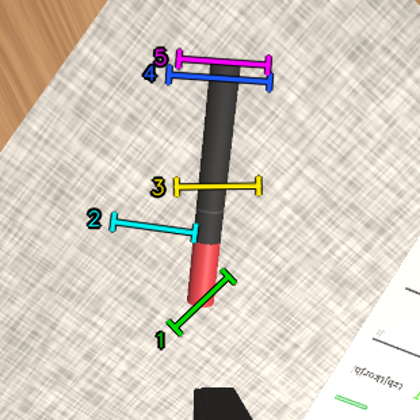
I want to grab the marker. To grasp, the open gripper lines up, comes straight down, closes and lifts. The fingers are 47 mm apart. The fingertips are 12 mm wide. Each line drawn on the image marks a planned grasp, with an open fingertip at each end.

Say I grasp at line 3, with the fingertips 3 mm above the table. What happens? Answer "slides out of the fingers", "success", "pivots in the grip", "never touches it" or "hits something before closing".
success
